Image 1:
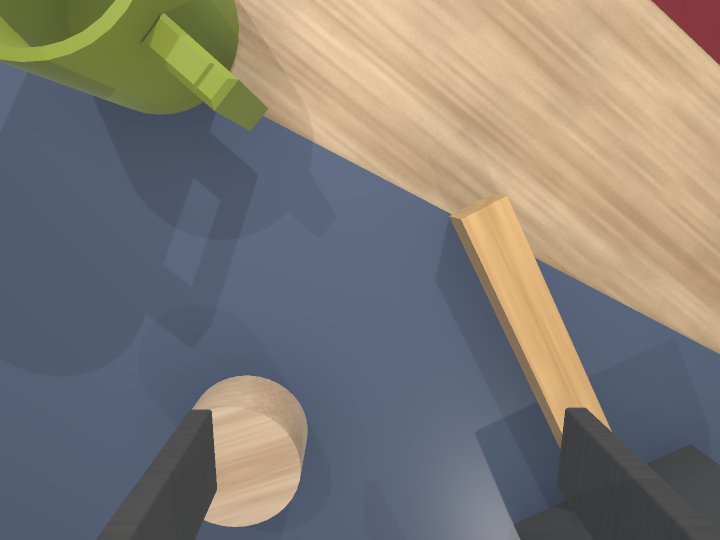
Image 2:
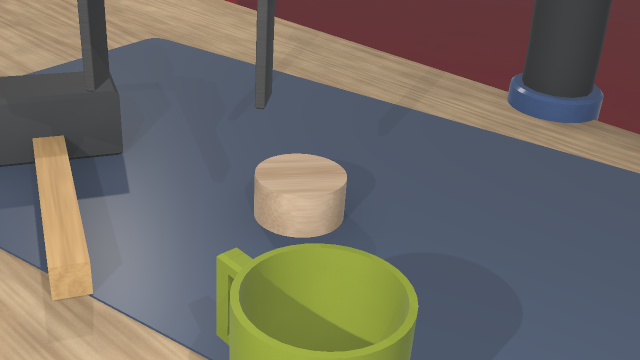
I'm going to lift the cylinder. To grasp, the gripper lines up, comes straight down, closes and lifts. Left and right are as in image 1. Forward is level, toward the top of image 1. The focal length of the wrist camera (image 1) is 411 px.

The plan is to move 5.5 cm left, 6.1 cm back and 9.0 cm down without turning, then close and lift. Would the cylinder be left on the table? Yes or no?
No
